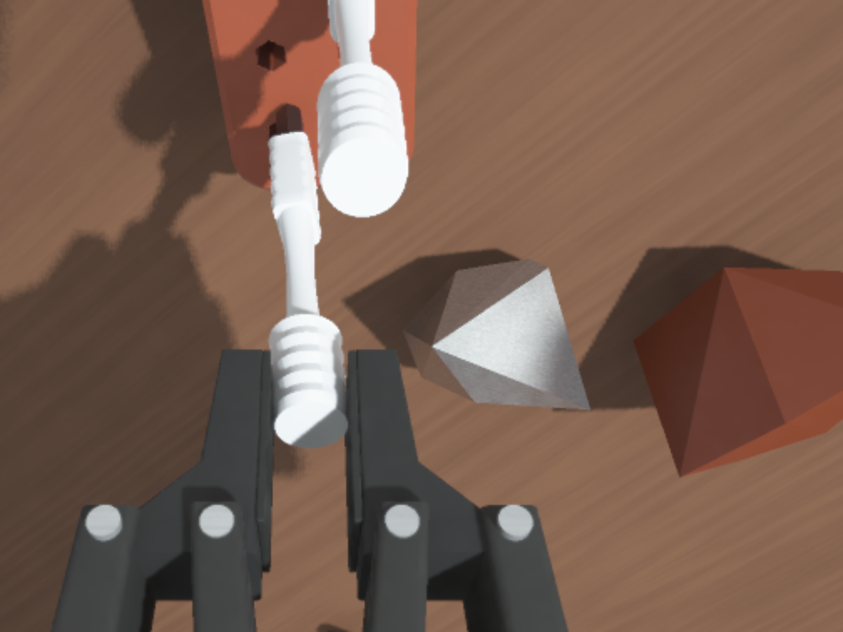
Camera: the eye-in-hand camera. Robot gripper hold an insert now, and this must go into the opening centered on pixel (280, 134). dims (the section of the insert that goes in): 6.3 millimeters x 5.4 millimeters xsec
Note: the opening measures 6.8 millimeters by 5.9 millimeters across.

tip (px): (288, 110)
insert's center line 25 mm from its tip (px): (294, 185)
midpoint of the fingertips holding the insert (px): (309, 383)
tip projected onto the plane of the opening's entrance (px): (288, 109)
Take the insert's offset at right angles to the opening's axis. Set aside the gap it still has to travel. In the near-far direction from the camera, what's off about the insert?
It's too near the camera.
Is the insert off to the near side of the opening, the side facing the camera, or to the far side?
near
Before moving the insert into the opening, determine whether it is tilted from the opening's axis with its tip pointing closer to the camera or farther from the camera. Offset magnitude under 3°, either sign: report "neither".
neither
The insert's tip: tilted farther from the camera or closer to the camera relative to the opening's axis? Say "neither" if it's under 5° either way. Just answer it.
neither
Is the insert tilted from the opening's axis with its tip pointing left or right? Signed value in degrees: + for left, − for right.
3.2
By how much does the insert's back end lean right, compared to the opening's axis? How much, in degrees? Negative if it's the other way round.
3.2
